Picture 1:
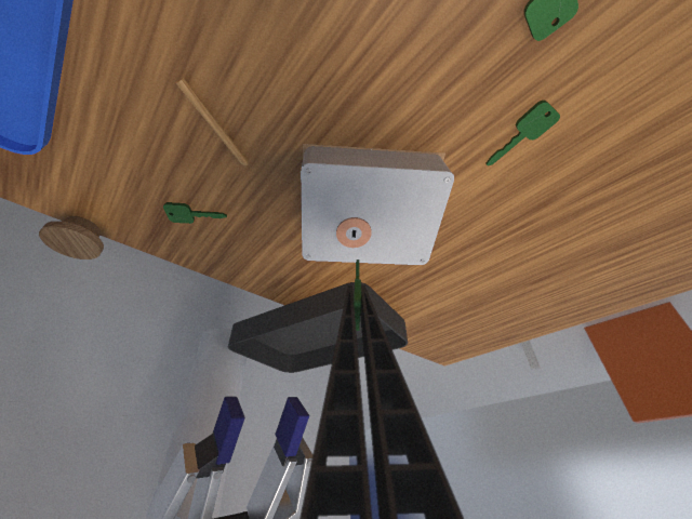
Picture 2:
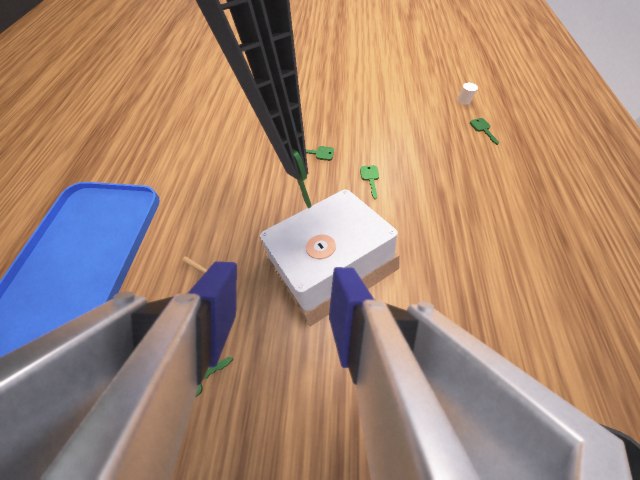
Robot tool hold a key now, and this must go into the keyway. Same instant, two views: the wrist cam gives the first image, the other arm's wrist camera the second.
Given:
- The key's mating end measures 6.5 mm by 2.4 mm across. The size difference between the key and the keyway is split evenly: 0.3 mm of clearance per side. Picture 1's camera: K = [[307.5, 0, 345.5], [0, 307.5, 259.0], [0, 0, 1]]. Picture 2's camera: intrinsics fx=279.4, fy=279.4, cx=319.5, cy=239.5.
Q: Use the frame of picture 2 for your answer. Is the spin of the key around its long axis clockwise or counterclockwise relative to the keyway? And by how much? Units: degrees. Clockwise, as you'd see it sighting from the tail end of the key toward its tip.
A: Can't tell exactly from this view: probably between 27° clockwise and 8° counterclockwise. A closer look or another angle would help.
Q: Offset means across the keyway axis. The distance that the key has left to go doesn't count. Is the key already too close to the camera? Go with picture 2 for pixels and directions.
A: No
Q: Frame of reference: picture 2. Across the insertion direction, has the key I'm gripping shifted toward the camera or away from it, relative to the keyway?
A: It has shifted away from the camera.
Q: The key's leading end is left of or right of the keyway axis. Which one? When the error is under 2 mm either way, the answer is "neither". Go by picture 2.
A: Left
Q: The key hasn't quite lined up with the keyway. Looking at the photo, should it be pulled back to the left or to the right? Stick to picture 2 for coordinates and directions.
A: It should be pulled back to the right.
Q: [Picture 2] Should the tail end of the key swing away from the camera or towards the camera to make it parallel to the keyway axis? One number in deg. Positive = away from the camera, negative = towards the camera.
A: -2
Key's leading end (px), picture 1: (357, 260)
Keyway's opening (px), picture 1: (353, 233)
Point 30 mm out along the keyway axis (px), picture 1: (355, 257)
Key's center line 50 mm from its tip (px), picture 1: (356, 314)
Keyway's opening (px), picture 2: (320, 245)
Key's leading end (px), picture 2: (309, 207)
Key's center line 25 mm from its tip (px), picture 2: (300, 182)
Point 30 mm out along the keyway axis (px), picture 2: (316, 223)
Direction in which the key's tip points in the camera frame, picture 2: [0.23, 0.65, 0.72]
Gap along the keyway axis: 42.4 mm
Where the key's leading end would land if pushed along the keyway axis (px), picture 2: (316, 241)
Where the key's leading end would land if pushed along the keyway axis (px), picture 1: (354, 225)
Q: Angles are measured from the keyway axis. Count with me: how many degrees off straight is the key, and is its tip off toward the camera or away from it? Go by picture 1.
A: 5 degrees, away from the camera.
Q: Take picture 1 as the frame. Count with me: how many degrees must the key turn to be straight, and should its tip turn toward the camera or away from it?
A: 5 degrees, toward the camera.
